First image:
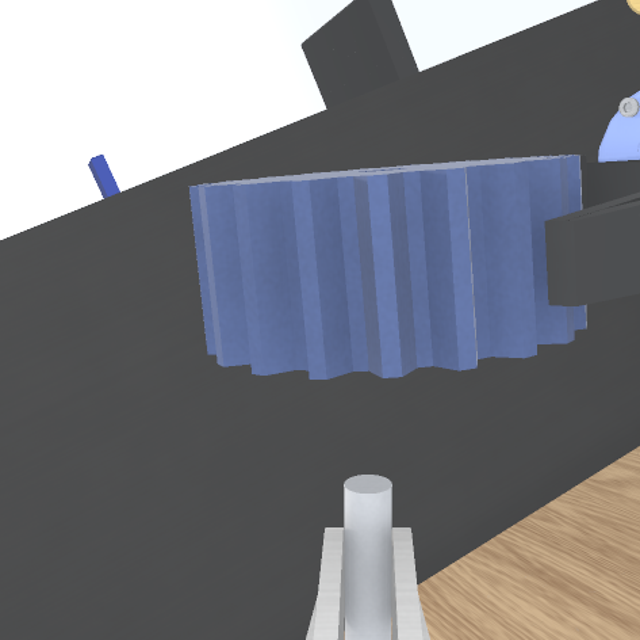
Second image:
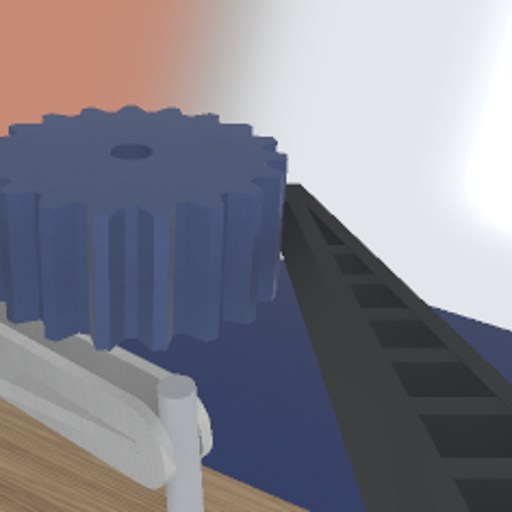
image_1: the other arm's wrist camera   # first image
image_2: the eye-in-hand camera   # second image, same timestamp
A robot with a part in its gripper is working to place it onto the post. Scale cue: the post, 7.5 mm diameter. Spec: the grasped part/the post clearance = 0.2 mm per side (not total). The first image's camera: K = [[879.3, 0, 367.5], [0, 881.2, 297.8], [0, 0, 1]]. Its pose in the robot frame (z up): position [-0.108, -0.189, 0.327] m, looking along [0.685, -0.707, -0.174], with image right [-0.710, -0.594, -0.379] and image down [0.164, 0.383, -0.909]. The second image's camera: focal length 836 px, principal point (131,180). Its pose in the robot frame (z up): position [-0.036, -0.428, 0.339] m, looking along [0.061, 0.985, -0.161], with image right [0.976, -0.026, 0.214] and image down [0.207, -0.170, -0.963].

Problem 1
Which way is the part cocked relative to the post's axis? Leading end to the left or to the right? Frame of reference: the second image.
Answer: Left
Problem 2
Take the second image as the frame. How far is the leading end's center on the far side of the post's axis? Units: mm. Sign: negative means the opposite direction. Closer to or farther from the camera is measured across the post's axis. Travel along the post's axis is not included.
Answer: 2
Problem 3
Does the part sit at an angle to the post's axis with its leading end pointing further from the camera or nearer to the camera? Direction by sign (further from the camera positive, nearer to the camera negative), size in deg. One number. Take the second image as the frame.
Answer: -1.3
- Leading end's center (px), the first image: (395,330)
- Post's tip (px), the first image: (368,483)
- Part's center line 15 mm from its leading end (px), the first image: (387,226)
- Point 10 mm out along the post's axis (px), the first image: (368,422)
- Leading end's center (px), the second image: (131,268)
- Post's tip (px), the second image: (176,386)
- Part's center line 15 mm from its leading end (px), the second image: (131,193)
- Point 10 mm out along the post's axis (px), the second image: (173,343)
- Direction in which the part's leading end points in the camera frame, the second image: [0.00, 0.92, 0.38]
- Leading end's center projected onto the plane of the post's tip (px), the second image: (142,383)
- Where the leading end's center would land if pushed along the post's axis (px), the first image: (394,499)
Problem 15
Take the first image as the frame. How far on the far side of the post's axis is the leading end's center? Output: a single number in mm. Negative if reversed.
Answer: -6
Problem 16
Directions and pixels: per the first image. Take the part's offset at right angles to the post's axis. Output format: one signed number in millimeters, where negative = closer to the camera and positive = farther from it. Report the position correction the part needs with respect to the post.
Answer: 6
